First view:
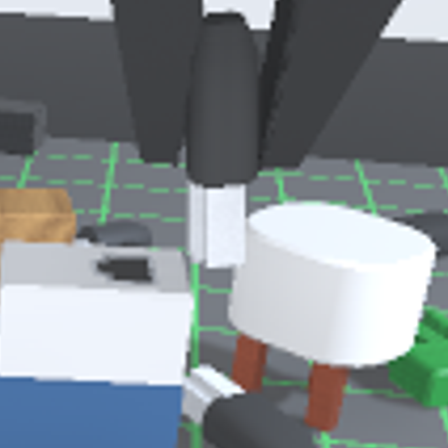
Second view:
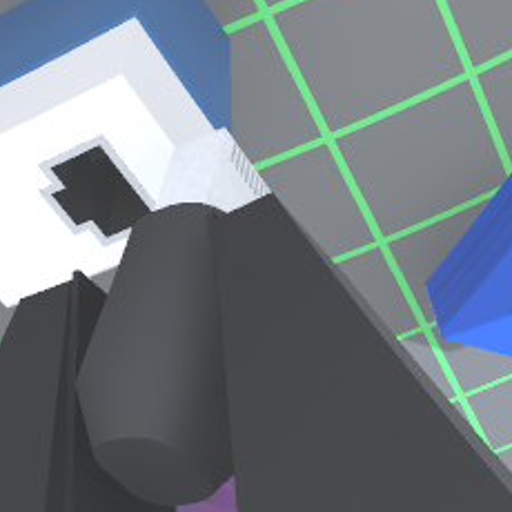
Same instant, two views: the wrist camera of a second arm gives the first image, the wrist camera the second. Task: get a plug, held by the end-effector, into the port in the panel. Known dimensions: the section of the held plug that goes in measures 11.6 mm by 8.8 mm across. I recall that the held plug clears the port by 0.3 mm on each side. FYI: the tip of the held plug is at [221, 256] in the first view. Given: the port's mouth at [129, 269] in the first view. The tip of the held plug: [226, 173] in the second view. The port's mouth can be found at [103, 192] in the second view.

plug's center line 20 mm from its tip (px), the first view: [221, 145]
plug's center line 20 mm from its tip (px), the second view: [198, 295]
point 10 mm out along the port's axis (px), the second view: [92, 242]
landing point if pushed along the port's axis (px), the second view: [226, 154]
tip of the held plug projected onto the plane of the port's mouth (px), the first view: [217, 278]
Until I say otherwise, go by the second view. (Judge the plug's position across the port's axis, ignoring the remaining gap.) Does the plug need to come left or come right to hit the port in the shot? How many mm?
Left, 13.9 mm
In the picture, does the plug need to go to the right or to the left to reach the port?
It needs to go to the left.
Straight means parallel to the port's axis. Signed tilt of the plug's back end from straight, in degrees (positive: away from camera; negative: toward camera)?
+4.2°
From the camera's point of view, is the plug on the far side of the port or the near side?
The near side
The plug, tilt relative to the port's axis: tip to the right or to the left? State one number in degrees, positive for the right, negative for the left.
+7.2
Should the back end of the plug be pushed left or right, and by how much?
Right, 7.2°
